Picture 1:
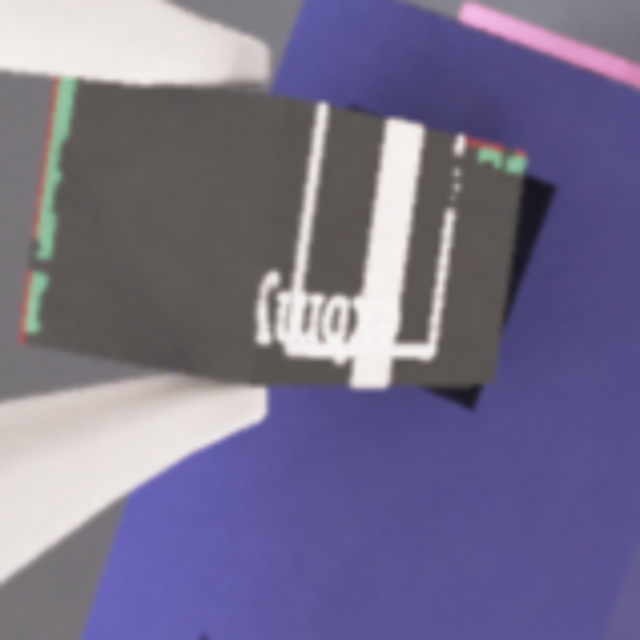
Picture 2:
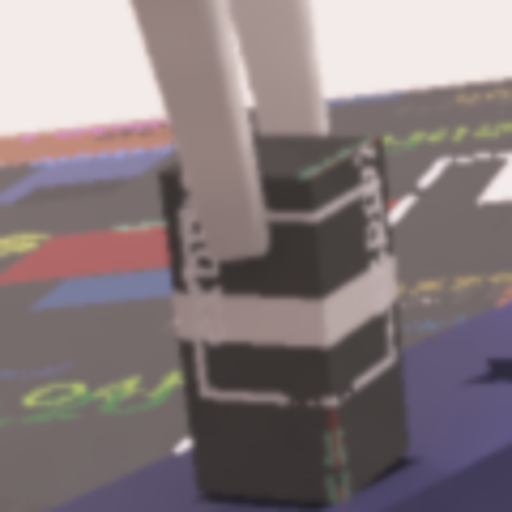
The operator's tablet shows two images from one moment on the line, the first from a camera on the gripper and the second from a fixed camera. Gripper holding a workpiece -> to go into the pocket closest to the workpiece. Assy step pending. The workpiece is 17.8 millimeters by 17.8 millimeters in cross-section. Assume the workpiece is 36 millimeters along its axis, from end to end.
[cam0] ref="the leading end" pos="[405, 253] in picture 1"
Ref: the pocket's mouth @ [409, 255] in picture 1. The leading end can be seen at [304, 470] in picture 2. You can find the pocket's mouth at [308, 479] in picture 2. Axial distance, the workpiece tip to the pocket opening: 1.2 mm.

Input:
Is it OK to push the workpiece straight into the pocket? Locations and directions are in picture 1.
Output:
No. Tilt the workpiece's back end 5 degrees closer to the camera, pivoting on its leading end. Twist it 14 degrees clockwise, as seen from its back end. Then guide it straight in.
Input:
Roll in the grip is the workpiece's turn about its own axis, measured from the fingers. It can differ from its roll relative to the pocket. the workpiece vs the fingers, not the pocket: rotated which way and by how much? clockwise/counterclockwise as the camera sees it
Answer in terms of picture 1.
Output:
clockwise, 6°
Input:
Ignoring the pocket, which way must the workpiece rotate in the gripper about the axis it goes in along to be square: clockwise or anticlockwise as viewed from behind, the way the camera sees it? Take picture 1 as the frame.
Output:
anticlockwise
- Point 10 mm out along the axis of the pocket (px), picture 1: [359, 253]
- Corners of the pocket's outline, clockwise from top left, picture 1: [348, 103], [557, 186], [473, 411], [269, 321]
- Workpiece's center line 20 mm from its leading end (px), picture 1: [274, 238]
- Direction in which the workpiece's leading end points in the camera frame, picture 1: [0.32, 0.09, 0.94]
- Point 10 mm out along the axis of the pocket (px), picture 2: [293, 393]
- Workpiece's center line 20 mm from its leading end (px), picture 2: [287, 296]
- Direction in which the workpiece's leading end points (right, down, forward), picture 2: [0.06, 0.92, 0.39]
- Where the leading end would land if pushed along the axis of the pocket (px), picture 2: [306, 480]
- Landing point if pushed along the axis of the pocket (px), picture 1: [411, 253]
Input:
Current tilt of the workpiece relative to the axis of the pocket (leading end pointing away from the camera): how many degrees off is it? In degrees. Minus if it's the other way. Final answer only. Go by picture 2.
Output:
+4
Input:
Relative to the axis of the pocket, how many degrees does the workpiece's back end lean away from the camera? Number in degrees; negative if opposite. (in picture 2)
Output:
-4
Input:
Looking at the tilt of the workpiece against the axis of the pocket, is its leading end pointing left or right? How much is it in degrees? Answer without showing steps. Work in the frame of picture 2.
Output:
4 degrees left
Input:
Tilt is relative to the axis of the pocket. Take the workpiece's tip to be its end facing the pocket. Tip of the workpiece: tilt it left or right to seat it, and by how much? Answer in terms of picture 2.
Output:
Right by 4°
